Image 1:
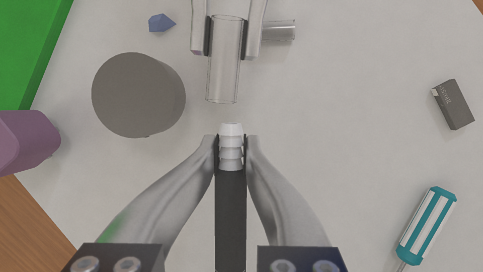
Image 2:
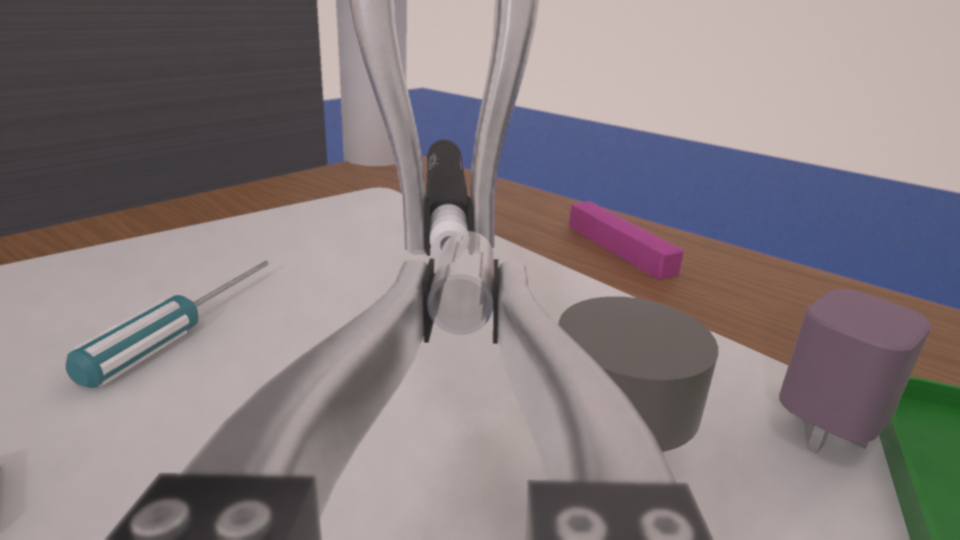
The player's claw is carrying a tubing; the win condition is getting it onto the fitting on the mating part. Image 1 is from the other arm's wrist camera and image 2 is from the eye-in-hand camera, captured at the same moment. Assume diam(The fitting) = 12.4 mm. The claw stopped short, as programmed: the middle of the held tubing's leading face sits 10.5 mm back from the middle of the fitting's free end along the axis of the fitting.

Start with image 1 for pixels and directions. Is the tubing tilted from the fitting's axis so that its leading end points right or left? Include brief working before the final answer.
Leading end at (220,101)
30 mm back along its center line: (226,36)
If it were straight, that would be at (220,36)
The difference has a component of 5.7 px right
At about 2.18 px/mm, that's 5.7 / 2.18 = 2.6 mm
Its tail end leans asin(2.6 / 30) = 5° that way, so its leading end points left
Final answer: Left
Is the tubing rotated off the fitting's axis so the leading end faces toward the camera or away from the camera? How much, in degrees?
Away, 5 degrees
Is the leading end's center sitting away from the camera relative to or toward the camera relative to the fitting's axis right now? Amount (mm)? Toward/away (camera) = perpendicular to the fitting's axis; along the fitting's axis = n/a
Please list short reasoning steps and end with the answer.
Image 1: leading end at (220,101), fitting at (231,123)
Image 2: leading end at (467,256), fitting at (449,245)
Let g be the gap along the axis, d the offset away from image 1's camera, and s the offset to the right in image 1
s ≈ -4.9 mm
In image 1 it looks 10.4 mm out along the axis: 0.99 g + 0.1 d = 10.4
In image 2 it looks 3.4 mm out along the axis: 0.36 g + 0.93 d + 0.02 s = 3.4
Solving: g = 10.5 mm, d = -0.3 mm
Final answer: Toward, 0.3 mm
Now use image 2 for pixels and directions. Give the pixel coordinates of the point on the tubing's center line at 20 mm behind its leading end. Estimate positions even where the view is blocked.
(464,279)
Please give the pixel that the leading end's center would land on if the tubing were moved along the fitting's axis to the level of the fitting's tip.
(465,243)
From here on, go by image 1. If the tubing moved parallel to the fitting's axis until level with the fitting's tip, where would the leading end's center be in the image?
(220,123)
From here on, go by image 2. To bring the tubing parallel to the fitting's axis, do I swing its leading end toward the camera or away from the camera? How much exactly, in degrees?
Toward, 5 degrees
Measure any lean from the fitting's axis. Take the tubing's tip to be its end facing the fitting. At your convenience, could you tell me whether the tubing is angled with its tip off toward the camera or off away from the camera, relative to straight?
Away
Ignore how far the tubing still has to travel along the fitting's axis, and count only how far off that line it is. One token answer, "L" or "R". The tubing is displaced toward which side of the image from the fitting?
R
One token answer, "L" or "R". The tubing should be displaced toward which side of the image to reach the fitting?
L
